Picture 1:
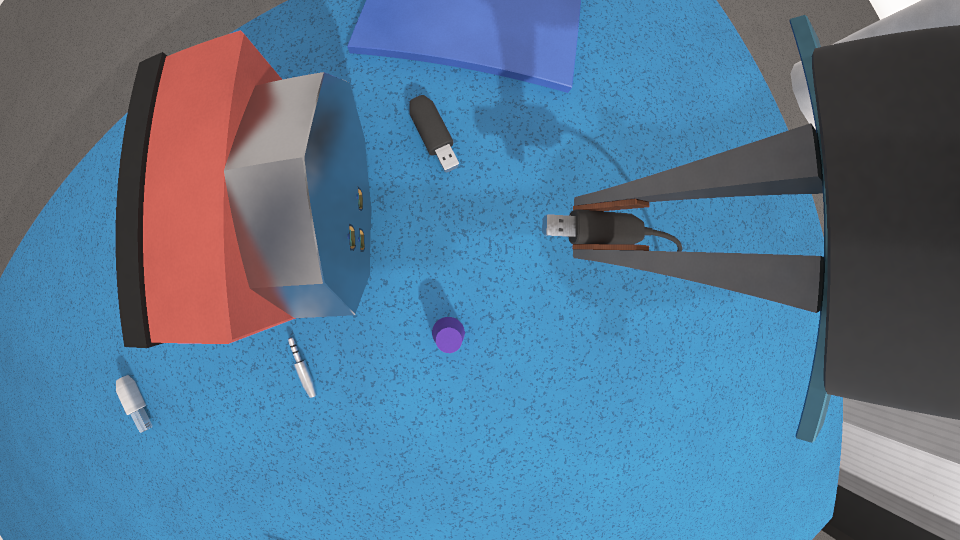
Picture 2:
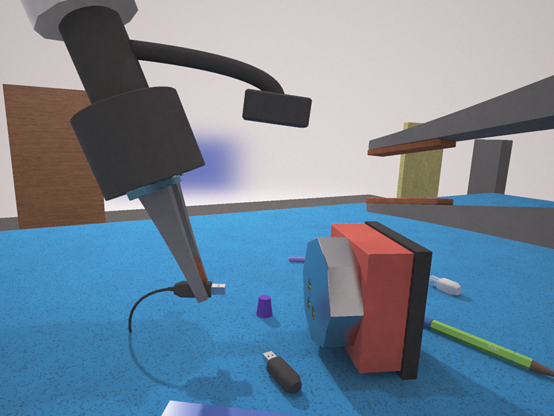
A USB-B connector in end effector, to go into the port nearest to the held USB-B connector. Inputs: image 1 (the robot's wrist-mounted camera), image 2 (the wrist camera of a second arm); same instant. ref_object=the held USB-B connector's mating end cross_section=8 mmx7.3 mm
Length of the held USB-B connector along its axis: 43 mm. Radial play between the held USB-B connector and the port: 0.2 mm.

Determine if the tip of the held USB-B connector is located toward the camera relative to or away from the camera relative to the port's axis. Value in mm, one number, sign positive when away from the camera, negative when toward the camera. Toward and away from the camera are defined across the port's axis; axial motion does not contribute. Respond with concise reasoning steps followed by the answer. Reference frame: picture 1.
Picture 1: leading end at [544, 225], port at [352, 237]
Picture 2: leading end at [225, 289], port at [309, 286]
Let g be the gap along the axis, d the offset away from picture 1's camera, and s the offset downward in picture 1
s ≈ 0.1 mm
In picture 1 it looks 72.9 mm out along the axis: 0.97 g + 0.24 d = 72.9
In picture 2 it looks 0.6 mm across the axis (down is positive): 0.95 d - 0.31 s = 0.6
Solving: g = 75.0 mm, d = 0.7 mm
So: 0.7
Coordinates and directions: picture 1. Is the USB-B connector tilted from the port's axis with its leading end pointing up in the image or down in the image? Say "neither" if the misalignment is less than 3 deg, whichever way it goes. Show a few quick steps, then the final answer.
Leading end at [544, 225]
30 mm back along its center line: [612, 229]
If it were straight, that would be at [612, 222]
The difference has a component of 6.6 px down in the image
At about 2.39 px/mm, that's 6.6 / 2.39 = 2.8 mm
Its back end leans asin(2.8 / 30) = 5° that way, so its leading end points up in the image
So: Up
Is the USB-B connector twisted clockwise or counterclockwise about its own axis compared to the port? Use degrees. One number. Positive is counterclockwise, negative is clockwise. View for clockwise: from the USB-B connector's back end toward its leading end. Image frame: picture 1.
2
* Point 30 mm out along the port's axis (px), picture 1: [429, 231]
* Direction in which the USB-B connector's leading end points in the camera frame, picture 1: [-0.99, -0.02, -0.10]
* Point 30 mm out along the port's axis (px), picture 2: [276, 287]
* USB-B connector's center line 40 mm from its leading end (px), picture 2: [178, 289]
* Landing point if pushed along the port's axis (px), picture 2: [309, 287]
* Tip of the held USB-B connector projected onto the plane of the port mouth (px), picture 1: [352, 237]
